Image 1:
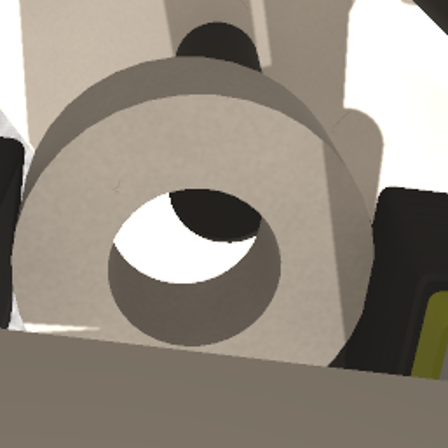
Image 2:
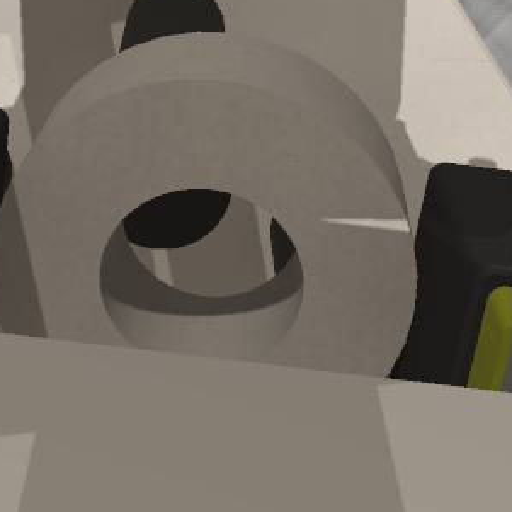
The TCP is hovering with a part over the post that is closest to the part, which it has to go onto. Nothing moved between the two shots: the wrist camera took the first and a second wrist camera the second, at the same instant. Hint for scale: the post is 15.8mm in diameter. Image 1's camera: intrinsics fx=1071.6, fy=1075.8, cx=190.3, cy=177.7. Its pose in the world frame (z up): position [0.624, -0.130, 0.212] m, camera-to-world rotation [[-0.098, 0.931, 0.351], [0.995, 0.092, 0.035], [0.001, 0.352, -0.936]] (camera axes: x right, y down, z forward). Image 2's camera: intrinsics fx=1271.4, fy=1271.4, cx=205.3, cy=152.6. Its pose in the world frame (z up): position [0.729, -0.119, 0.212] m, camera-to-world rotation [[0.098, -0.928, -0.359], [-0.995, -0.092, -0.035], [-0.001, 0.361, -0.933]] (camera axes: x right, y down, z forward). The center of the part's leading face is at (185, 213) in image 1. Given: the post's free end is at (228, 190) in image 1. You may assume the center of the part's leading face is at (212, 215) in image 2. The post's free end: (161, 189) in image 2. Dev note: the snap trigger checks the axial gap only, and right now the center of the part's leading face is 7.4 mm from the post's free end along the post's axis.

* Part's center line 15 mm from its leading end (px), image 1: (194, 265)
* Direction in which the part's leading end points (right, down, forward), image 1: [-0.07, -0.36, 0.93]
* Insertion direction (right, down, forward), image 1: [0.00, -0.35, 0.94]
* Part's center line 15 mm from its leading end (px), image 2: (201, 278)
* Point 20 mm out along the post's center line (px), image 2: (154, 269)
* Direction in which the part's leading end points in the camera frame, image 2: [0.07, -0.35, 0.93]
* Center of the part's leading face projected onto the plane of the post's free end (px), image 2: (212, 188)
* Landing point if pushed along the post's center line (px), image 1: (185, 191)

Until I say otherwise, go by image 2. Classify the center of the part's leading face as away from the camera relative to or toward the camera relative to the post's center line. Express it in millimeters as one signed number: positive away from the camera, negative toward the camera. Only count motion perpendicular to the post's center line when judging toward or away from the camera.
-0.4

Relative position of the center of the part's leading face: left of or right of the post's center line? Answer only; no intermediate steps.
Right

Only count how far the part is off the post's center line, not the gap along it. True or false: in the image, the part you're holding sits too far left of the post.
False

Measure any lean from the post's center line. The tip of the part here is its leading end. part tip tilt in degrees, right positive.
4

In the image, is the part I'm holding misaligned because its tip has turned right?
Yes
